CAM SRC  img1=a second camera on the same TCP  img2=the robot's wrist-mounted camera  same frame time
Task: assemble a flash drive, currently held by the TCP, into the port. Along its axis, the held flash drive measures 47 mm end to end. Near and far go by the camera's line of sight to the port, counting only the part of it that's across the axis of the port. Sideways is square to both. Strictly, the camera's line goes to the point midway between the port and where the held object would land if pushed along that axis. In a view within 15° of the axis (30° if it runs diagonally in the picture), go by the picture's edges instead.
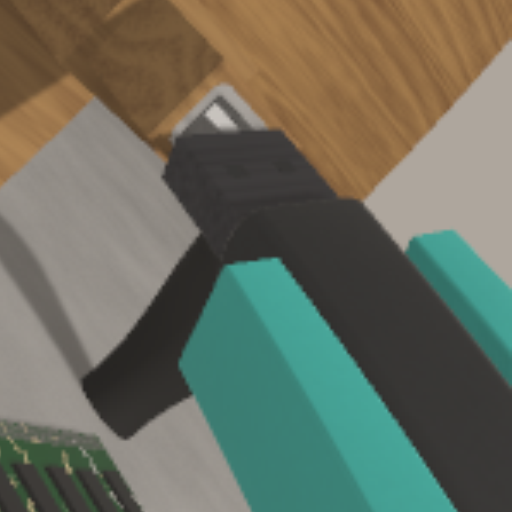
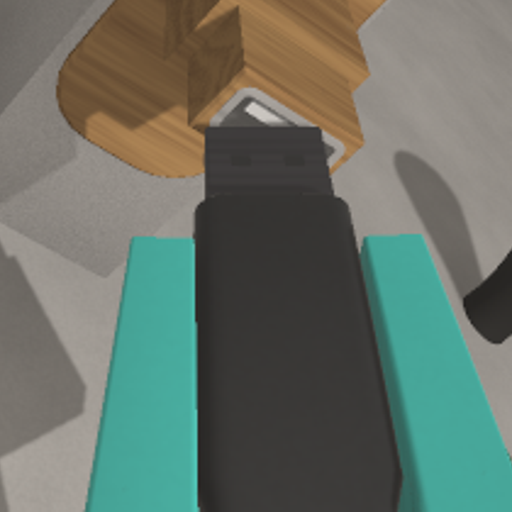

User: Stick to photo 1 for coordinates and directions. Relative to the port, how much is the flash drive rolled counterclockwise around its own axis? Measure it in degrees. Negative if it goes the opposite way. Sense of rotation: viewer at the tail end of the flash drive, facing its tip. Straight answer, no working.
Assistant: 36
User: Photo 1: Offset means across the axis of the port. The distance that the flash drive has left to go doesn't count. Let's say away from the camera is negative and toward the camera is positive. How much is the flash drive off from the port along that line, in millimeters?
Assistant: +1.6 mm
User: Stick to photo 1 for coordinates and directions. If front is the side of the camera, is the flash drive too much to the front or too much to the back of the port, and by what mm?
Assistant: Too much to the front, 1.6 mm.
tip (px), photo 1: (221, 151)
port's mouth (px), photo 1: (230, 145)
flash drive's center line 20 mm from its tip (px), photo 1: (337, 302)
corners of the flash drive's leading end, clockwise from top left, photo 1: (175, 134), (280, 126), (263, 168), (159, 177)
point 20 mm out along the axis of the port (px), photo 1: (345, 292)
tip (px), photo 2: (262, 142)
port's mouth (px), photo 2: (278, 137)
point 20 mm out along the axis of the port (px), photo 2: (296, 275)
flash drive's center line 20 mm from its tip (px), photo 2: (277, 283)
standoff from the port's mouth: 1.1 mm
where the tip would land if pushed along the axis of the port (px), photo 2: (261, 135)
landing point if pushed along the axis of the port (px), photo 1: (215, 144)
